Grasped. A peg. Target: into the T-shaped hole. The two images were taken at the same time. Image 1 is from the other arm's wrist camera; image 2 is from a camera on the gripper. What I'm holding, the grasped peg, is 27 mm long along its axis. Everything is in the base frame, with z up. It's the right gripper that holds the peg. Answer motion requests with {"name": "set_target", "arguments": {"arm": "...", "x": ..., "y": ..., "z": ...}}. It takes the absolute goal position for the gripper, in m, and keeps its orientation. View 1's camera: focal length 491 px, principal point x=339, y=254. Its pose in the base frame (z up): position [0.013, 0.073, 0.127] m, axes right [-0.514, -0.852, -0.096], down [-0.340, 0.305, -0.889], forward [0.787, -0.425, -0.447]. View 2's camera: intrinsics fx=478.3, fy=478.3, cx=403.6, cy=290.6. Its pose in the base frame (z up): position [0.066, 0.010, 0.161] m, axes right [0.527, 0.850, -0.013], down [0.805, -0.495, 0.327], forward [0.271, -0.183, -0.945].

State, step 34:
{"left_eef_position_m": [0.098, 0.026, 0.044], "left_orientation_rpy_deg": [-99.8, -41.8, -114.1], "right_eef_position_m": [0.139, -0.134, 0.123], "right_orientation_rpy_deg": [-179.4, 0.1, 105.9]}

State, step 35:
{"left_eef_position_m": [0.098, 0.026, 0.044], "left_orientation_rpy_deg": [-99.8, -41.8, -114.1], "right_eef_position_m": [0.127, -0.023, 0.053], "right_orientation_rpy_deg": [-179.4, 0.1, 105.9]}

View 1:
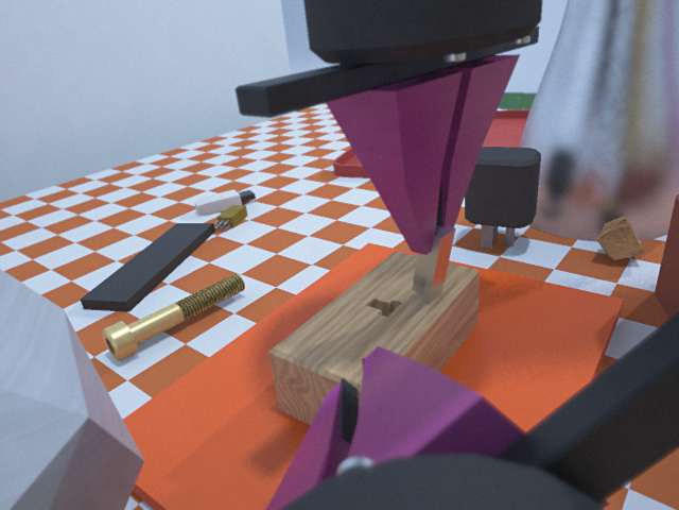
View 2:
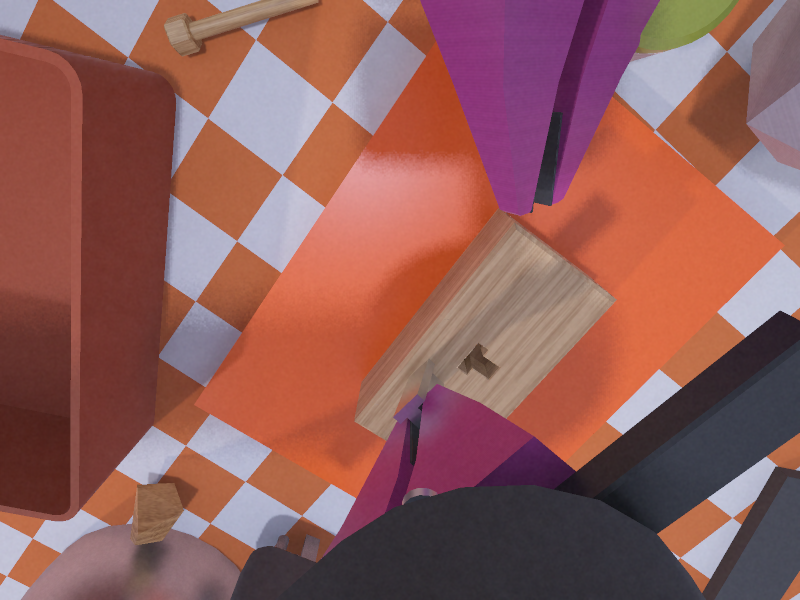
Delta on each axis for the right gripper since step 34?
[-0.012, 0.111, -0.070]
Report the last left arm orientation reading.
[-99.8, -41.8, -114.1]
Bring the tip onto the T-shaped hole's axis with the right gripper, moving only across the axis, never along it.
{"name": "set_target", "arguments": {"arm": "right", "x": 0.132, "y": -0.008, "z": 0.053}}
